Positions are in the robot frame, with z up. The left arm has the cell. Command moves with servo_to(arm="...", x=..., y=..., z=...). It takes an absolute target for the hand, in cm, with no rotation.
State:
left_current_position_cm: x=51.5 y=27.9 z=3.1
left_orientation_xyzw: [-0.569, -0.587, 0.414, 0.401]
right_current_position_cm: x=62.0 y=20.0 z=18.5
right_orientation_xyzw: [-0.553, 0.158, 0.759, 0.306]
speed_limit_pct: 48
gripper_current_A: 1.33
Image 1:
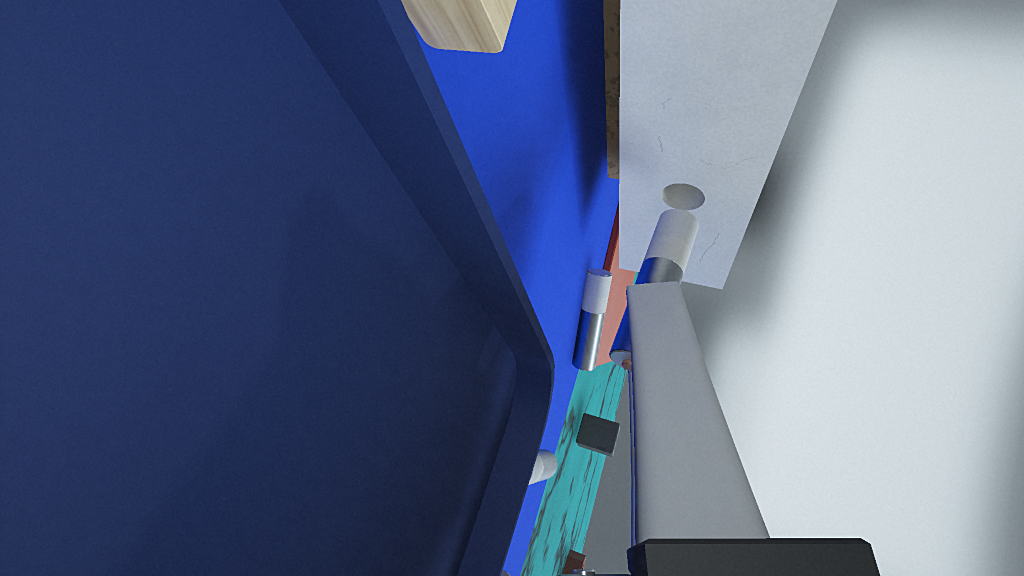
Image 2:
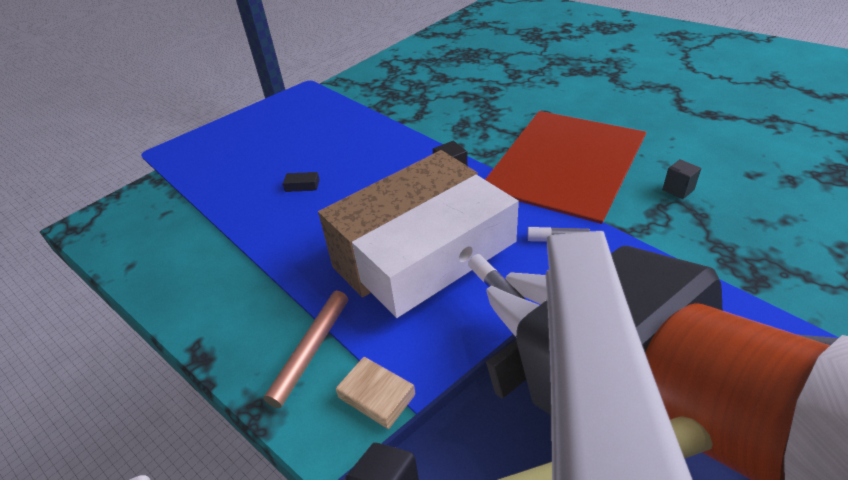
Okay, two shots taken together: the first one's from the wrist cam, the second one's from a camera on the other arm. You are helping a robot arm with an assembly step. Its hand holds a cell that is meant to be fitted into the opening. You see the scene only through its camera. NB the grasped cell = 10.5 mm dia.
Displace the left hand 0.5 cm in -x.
servo_to(arm="left", x=51.0, y=27.9, z=3.1)
